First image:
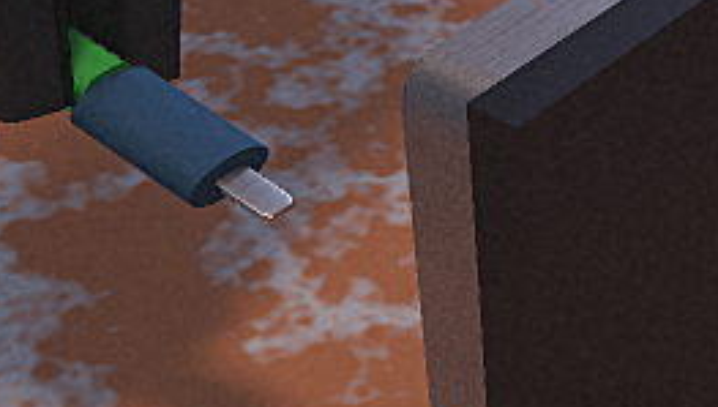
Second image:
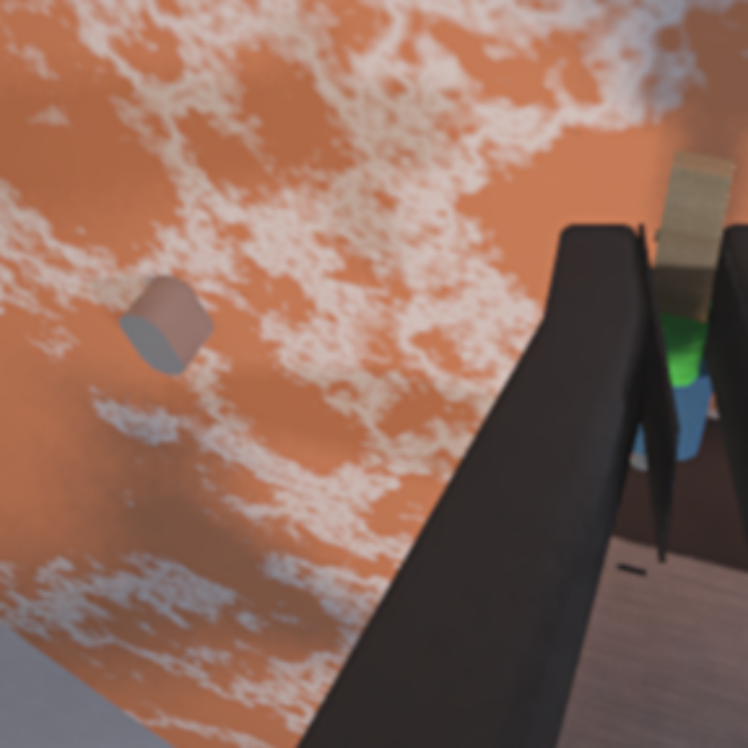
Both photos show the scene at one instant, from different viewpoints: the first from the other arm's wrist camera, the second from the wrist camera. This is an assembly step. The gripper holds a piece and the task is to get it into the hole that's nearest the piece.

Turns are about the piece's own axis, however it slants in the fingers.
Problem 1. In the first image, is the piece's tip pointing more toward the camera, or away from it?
toward

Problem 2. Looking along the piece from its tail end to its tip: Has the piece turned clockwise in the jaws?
yes
